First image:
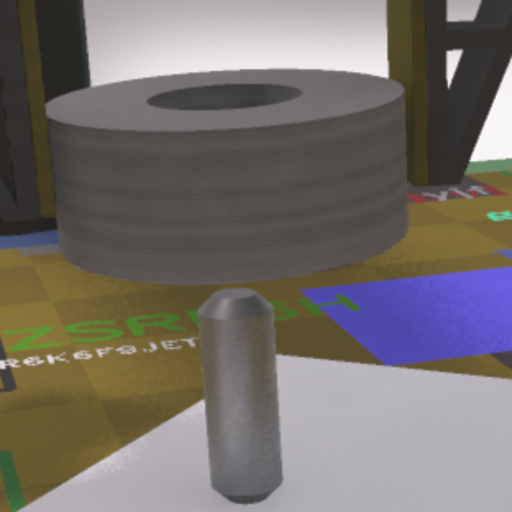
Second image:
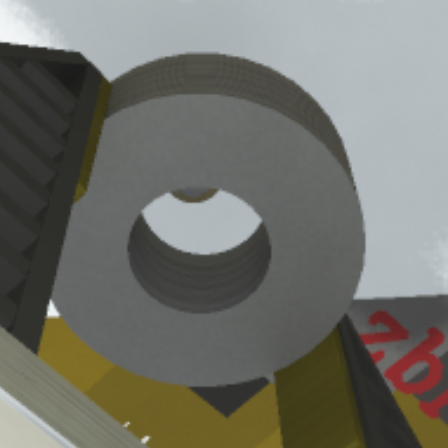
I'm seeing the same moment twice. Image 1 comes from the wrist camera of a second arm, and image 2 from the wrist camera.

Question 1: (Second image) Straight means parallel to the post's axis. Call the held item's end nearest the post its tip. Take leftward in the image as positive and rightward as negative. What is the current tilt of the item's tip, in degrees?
-2.0°
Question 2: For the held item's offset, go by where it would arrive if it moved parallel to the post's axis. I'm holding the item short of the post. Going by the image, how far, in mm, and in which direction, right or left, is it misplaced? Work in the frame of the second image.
1.5 mm, right
